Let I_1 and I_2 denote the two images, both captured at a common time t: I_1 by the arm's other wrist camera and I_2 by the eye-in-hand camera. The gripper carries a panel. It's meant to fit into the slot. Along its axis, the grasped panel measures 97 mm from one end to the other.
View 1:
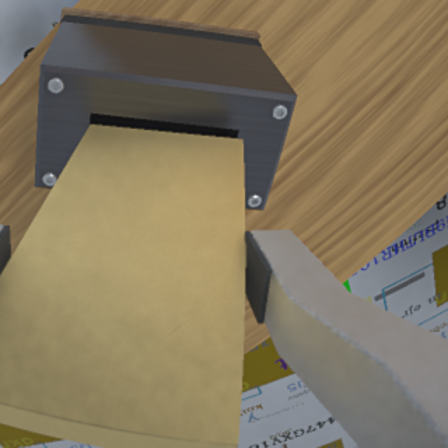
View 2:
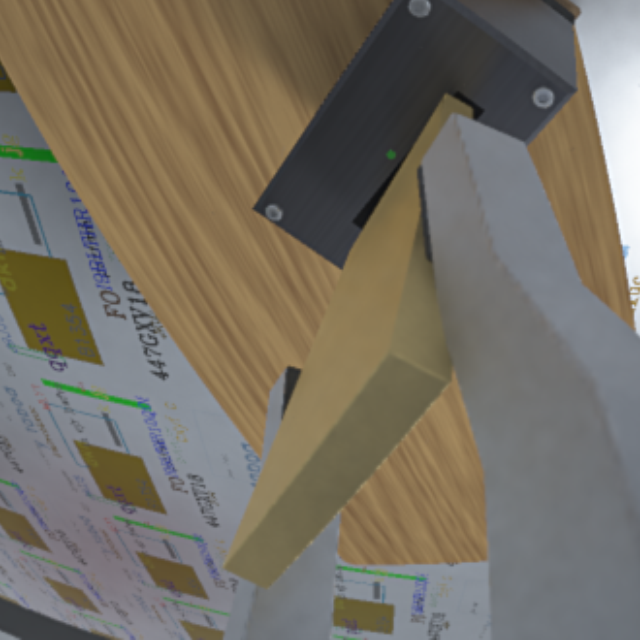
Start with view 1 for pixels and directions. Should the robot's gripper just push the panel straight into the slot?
Not yet. Tilt the panel's back end 10° to the right and 2° away from the viewer, pivoting on its leading end. Twist it 6° clockwise, as seen from its back end. Then push it straight in.
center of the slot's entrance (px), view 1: (164, 132)
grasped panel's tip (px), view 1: (165, 142)
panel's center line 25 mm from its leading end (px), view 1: (153, 185)
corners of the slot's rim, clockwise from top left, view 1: (90, 112), (239, 129), (234, 151), (88, 135)
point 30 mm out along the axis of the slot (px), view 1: (169, 185)
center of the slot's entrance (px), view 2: (413, 170)
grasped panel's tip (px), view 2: (408, 182)
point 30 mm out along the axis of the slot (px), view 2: (385, 240)
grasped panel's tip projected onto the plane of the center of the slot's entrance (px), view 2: (413, 170)
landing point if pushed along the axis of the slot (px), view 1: (164, 132)
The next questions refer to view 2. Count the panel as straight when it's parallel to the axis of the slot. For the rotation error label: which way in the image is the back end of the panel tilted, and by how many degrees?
Right, 2°
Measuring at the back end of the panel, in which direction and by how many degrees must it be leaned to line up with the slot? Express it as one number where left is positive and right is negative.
+2°
